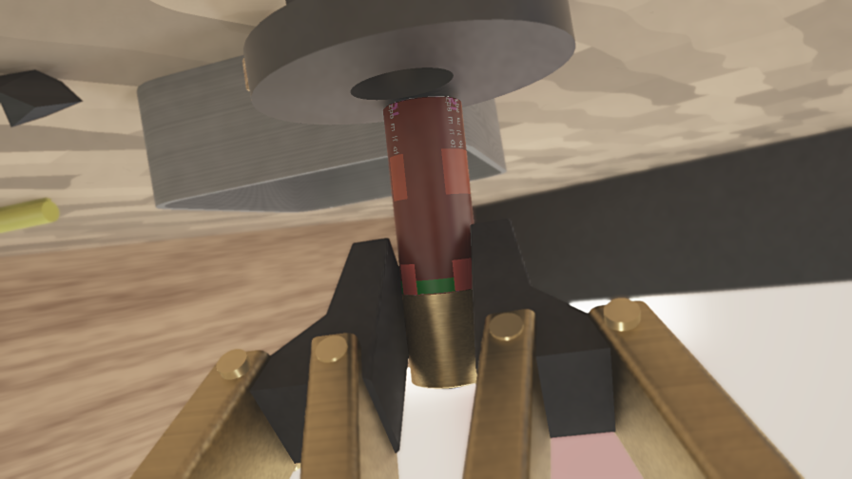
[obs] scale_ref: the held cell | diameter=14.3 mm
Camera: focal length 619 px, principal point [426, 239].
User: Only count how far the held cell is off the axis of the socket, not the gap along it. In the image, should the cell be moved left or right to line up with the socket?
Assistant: Left

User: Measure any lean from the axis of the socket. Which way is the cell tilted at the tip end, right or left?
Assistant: Right

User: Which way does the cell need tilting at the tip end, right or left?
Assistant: Left

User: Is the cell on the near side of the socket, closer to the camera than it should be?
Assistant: No

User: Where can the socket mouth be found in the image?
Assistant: [402, 84]

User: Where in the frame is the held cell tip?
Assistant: [422, 105]

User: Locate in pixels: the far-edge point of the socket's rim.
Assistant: [404, 97]

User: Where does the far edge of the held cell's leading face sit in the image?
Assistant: [423, 113]

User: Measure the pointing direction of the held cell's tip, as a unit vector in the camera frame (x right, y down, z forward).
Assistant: [-0.10, -0.99, 0.01]

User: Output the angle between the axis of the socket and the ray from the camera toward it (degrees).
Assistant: 75.2 degrees

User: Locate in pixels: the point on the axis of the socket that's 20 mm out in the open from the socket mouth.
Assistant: [423, 208]

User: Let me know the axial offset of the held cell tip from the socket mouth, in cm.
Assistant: 0.1 cm

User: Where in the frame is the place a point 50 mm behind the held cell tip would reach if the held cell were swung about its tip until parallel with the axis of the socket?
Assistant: [468, 377]

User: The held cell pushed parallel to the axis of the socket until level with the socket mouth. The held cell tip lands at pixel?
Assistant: [421, 102]

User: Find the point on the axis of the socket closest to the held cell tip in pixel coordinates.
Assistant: [402, 88]

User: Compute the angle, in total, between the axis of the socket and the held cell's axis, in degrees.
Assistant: 3.7 degrees
